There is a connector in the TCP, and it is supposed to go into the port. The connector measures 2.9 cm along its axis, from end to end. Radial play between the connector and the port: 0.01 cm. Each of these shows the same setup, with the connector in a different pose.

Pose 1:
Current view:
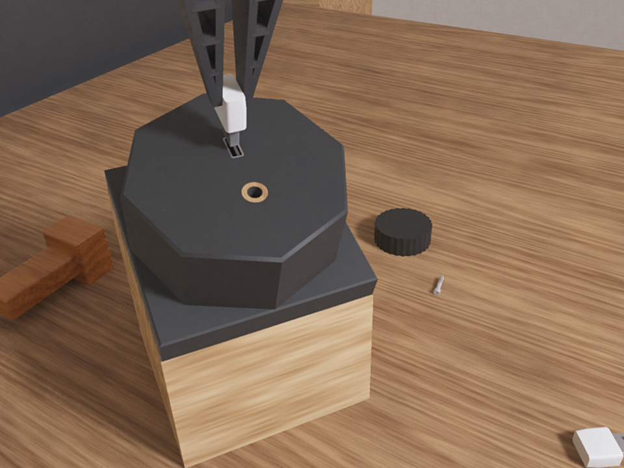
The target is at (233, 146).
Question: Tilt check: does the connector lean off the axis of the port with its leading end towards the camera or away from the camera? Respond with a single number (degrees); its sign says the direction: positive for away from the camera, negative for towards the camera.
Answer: -0.4

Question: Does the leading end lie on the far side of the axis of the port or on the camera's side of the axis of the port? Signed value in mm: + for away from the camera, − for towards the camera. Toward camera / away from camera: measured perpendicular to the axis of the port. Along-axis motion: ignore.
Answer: 3

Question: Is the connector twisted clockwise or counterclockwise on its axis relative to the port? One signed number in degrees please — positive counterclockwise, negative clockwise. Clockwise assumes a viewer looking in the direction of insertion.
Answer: 0.0

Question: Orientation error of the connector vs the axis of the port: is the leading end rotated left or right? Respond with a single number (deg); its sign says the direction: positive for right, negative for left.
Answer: 1.9

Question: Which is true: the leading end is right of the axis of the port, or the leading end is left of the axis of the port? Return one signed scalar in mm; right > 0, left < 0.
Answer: -1

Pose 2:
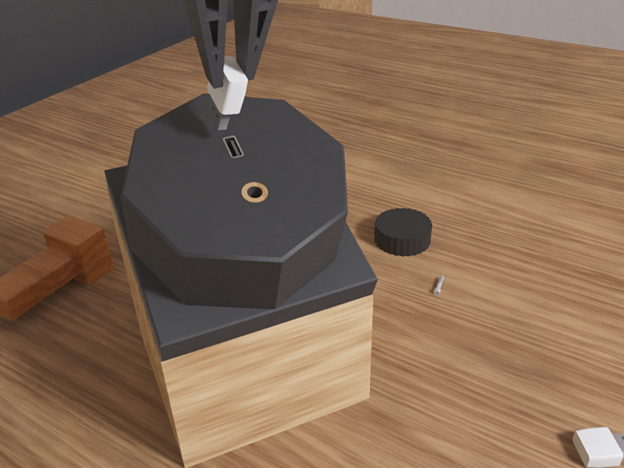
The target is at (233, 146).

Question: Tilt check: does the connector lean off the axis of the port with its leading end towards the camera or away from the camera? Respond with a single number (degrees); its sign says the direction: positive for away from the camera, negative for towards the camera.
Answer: -4.4

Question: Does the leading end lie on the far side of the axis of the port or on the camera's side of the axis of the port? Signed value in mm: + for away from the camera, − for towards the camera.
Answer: 7

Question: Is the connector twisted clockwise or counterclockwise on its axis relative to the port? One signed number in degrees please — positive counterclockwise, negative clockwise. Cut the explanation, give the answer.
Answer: 3.0

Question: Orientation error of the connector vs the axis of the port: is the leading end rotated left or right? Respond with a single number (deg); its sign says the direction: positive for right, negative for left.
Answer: -12.0

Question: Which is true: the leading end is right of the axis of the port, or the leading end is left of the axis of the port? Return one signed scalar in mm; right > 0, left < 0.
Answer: -8

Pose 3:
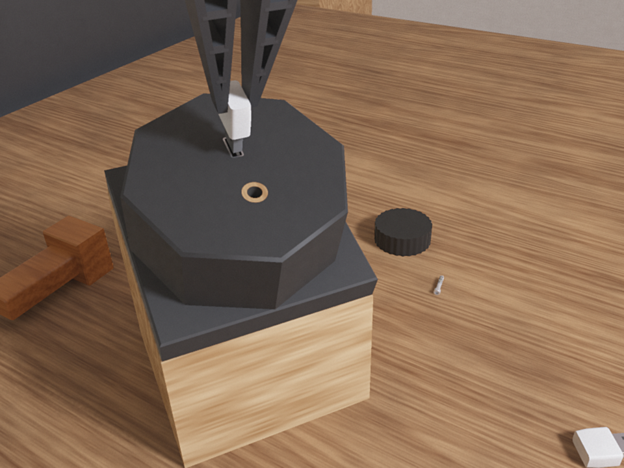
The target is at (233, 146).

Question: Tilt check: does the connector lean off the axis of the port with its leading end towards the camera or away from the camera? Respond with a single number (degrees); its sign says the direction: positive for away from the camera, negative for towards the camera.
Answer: 0.0

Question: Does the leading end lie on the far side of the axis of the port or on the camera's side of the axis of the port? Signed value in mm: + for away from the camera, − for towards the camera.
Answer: 0

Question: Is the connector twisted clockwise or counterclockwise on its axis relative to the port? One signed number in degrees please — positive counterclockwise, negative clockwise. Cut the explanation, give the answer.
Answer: 0.0

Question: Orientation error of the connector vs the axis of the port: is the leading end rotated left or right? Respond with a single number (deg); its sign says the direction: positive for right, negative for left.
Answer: 0.0

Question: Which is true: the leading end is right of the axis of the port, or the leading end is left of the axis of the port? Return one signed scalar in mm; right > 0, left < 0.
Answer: 0

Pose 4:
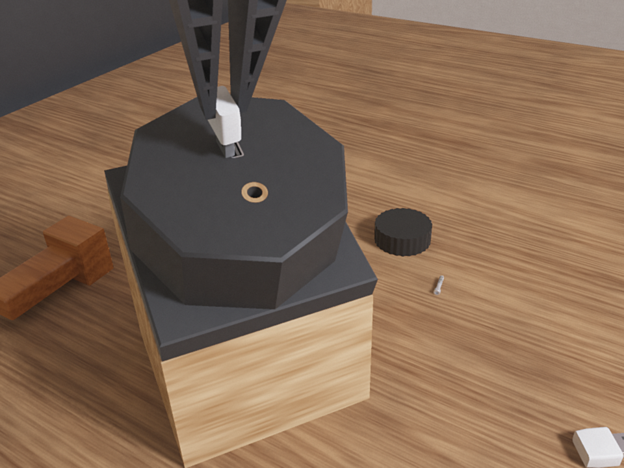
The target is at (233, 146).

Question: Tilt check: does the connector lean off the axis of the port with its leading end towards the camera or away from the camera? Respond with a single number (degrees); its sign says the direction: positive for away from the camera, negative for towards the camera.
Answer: 0.8

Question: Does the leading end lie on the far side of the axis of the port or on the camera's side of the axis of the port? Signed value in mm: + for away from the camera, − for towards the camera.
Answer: -1

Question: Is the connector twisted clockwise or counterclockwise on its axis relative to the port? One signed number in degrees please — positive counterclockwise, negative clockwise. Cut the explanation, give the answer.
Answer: 3.5

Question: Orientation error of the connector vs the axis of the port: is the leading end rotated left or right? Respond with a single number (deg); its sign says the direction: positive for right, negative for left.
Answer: 2.6

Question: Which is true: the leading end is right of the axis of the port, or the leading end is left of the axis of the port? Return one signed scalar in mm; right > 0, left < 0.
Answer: -4

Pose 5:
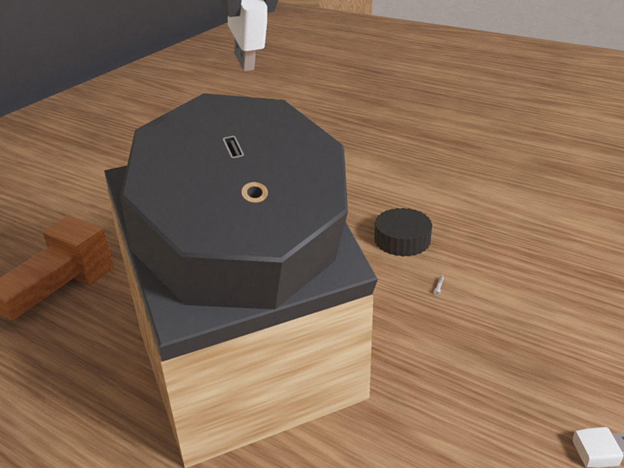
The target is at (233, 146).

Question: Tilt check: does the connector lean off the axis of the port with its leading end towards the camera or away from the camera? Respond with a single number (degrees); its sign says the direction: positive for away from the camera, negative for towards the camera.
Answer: -1.5

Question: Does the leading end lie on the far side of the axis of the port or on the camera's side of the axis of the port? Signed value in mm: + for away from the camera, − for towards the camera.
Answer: 0

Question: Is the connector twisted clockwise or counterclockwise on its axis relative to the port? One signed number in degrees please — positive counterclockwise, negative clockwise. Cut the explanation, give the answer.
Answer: 0.0

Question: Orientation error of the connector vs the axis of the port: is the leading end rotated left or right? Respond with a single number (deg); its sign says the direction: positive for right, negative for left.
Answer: -1.3

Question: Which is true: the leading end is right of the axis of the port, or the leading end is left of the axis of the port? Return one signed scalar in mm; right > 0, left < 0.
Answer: 3

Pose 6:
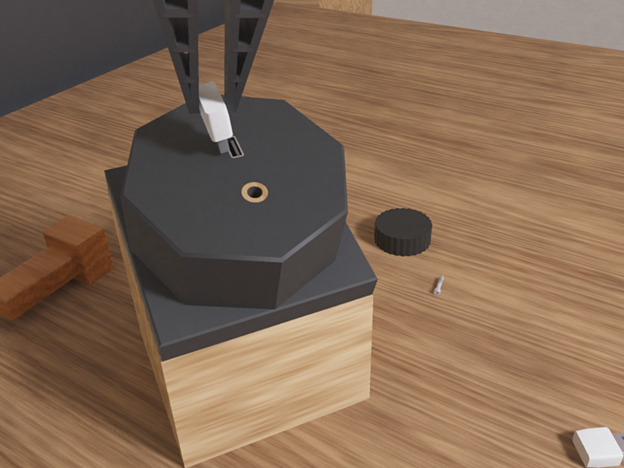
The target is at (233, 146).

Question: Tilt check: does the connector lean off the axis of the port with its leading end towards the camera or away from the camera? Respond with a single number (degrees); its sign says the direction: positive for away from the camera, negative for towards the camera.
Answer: 3.9

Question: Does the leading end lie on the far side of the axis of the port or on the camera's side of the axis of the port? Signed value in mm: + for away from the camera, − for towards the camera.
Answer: -2

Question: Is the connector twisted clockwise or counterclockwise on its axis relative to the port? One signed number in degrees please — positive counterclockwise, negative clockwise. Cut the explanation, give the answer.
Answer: -0.9

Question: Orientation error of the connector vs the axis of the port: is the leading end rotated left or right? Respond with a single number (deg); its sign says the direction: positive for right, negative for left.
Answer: 9.0

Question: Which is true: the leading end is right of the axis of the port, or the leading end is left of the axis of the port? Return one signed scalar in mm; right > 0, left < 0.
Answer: -6

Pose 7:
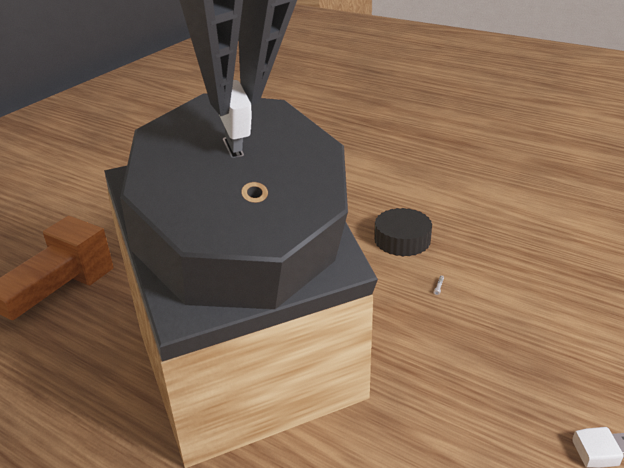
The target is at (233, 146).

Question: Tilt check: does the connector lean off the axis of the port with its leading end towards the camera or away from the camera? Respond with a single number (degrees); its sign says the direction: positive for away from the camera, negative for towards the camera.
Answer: 0.0

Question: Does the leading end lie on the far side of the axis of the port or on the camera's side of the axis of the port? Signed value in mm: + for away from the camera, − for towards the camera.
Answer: 0

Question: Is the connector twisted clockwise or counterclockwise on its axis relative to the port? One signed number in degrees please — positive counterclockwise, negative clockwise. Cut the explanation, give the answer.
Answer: 0.0

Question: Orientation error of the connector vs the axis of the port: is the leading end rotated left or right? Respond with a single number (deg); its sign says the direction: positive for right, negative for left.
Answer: -0.2

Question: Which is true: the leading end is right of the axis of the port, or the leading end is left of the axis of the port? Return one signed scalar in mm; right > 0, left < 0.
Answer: 0

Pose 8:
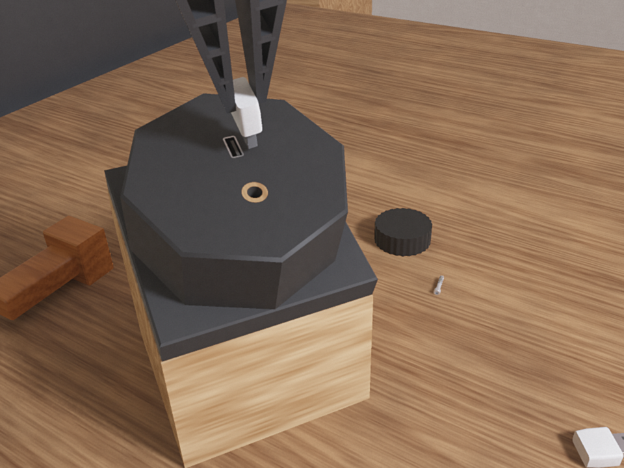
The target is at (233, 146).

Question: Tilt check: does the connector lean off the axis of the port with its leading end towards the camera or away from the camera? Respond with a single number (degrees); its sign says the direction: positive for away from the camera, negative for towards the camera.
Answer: 3.4

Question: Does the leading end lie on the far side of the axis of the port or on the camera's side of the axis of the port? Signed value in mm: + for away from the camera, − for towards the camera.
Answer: 1

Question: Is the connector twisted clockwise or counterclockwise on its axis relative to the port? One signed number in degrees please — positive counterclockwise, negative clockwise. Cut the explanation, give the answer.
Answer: -0.5

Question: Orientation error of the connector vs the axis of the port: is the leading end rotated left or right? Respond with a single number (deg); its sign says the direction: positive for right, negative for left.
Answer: 7.7

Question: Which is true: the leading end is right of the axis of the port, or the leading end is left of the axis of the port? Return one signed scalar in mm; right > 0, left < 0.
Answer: 7
